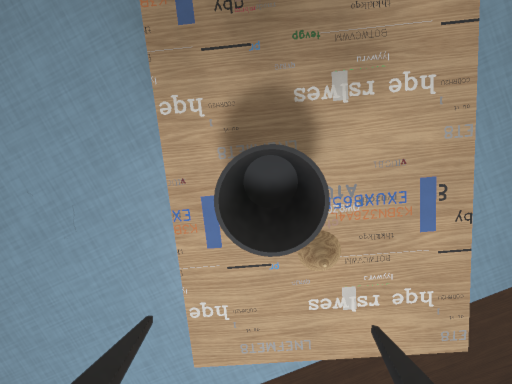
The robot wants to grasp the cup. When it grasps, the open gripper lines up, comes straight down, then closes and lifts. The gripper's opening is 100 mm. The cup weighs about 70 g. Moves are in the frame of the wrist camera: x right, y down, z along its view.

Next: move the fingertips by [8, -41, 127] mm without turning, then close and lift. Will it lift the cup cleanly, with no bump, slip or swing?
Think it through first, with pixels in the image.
Open fingertips: [207, 213] and [328, 218]
Their height above the table: 58 mm
Way in: clear.
The fingers overlap it by 29 mm from their tips.
Width at the pads: 76 mm
Once gripped, the pads press on it about 20° from head-on.
Weight: about 70 g
Center of mass: [270, 189], 19 mm horizontally from the middle of where it's gripped
The pads can hold that.
Answer: Yes

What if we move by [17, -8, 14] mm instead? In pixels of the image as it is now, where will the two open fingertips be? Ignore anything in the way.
[194, 292] and [395, 300]

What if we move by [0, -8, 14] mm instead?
[161, 293] and [362, 301]

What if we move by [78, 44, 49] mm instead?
[306, 362] and [474, 370]

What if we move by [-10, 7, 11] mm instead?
[138, 325] and [342, 335]

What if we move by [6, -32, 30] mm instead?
[179, 239] and [363, 246]

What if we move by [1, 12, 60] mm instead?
[181, 302] and [340, 309]

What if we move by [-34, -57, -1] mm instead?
[78, 194] and [296, 202]
